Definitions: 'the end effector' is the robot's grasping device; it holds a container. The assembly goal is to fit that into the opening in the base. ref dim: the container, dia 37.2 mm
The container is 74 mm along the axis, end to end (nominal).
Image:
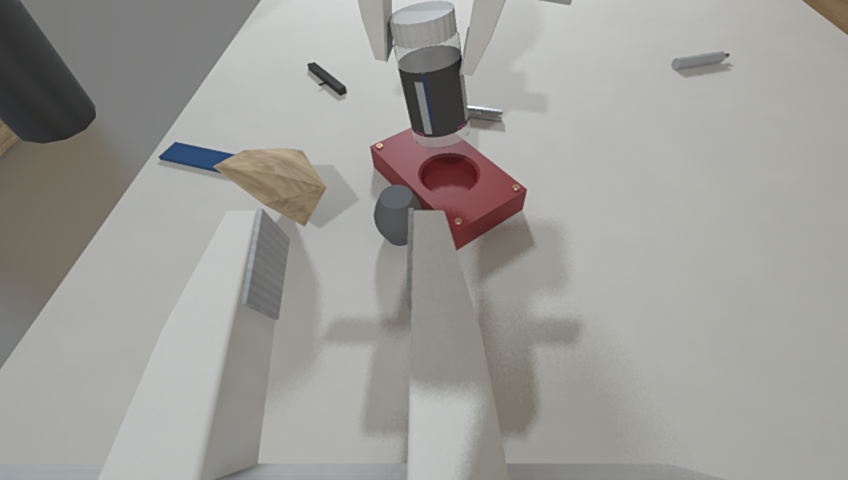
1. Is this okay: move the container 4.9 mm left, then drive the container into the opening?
No. That move goes the wrong way. Tilt the container's tail end 8.3 degrees right and 6.4 degrees to the near side, pivoting on its leading end. Move the container 4.9 mm right. Then slide it straight in.
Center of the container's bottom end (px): [442, 134]
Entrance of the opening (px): [449, 172]
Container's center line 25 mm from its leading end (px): [436, 98]
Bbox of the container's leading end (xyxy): [417, 121, 467, 148]
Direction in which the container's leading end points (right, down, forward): [0.16, 0.70, 0.69]
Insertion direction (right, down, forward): [0.02, 0.63, 0.78]
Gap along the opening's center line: 33.7 mm
